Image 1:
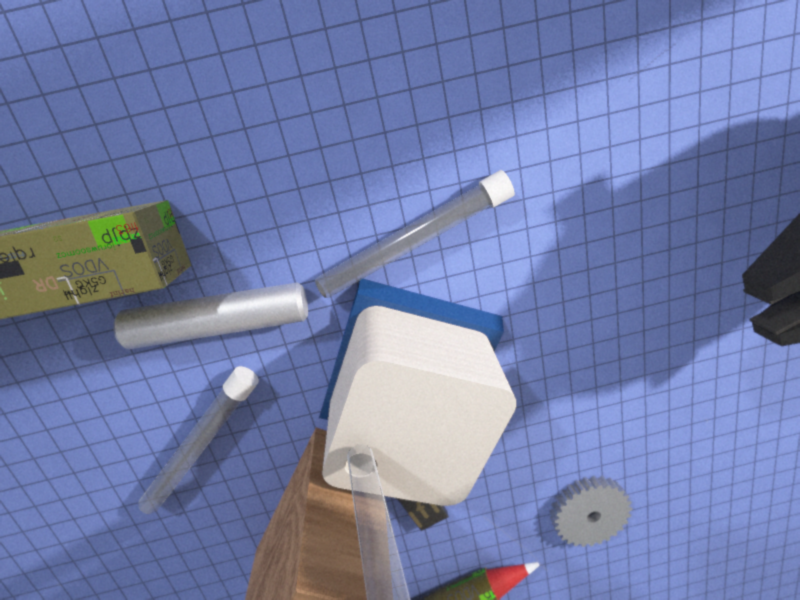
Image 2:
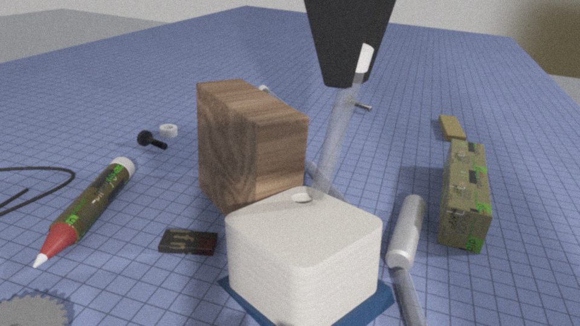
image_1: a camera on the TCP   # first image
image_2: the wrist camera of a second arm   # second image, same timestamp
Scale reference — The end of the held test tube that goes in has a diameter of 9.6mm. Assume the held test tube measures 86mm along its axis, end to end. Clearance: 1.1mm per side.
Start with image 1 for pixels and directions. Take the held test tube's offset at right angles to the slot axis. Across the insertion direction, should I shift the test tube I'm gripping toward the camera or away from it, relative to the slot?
I should shift it away from the camera.

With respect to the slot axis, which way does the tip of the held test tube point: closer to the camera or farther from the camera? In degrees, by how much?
16° farther

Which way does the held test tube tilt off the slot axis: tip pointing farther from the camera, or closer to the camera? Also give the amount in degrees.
16° farther
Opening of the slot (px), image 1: (361, 465)
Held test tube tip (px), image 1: (359, 455)
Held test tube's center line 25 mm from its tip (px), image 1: (367, 495)
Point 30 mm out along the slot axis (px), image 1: (360, 537)
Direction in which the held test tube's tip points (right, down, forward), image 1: [-0.19, -0.18, 0.97]
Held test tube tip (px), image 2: (317, 195)
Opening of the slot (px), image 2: (302, 198)
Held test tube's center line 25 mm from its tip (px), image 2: (328, 159)
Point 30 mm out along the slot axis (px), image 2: (302, 148)
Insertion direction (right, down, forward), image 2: [0.00, 0.93, 0.38]
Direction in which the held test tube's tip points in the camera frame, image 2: [-0.17, 0.79, 0.59]
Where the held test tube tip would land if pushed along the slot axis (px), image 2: (317, 202)
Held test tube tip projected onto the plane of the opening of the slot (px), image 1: (360, 447)
